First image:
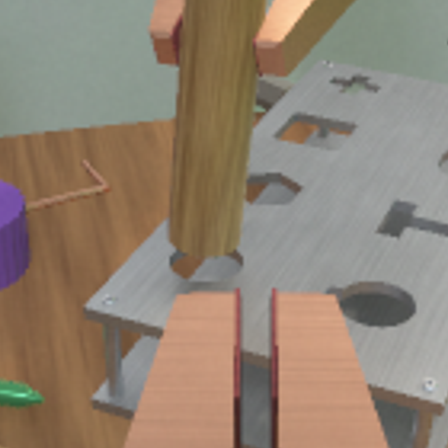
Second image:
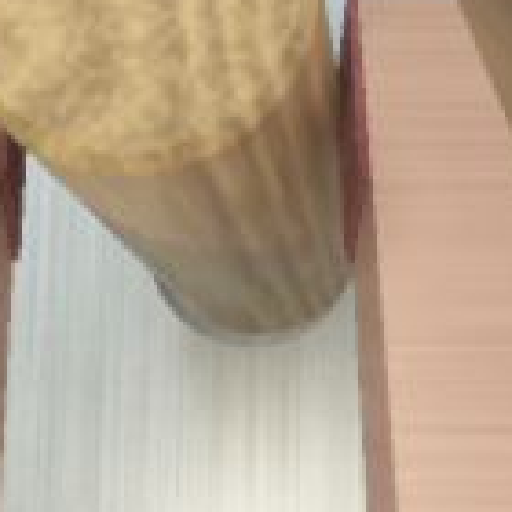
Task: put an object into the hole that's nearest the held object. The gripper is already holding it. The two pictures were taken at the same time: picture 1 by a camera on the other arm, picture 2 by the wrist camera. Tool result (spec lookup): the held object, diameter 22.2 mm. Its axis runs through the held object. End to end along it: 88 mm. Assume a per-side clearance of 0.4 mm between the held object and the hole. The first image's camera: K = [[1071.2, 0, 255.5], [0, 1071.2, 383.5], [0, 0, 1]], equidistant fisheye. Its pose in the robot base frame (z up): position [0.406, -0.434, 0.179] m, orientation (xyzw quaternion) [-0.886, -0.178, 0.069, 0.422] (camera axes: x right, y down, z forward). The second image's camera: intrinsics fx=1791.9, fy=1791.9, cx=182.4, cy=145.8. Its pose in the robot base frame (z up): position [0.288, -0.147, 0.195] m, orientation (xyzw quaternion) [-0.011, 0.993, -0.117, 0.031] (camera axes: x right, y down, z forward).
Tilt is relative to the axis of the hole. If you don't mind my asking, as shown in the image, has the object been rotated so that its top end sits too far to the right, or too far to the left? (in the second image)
Its top end sits 4° too far to the left.
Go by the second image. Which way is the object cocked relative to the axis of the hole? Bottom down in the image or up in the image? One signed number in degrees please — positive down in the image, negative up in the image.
-1
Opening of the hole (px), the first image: [206, 261]
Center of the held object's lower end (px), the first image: [203, 240]
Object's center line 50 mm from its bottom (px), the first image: [217, 89]
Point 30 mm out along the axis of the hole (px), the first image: [206, 174]
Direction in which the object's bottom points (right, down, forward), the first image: [-0.10, 0.77, 0.63]
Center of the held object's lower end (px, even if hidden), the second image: [258, 231]
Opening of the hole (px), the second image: [251, 243]
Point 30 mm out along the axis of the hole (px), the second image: [244, 186]
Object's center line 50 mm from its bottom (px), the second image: [204, 127]
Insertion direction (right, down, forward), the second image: [0.06, 0.23, 0.97]
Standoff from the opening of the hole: 7.4 mm
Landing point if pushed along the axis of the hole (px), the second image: [260, 243]
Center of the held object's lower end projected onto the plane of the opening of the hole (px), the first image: [203, 260]
